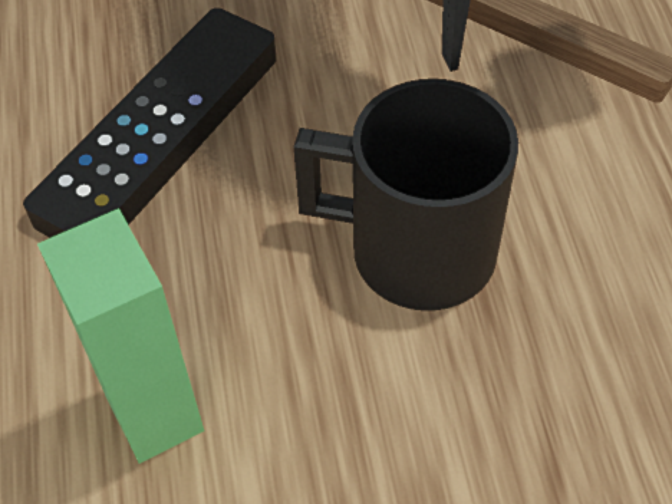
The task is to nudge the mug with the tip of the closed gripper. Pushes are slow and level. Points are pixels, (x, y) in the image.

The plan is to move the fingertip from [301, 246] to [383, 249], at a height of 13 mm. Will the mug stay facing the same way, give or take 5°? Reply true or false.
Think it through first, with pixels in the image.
In the image, it goes mostly right.
The center of mass is at [416, 203]. Projected to the push's height, it's at [414, 232].
The push's line passes below the center of mass.
Pushing right, below the center of mass, turns it counterclockwise.
Answer: false
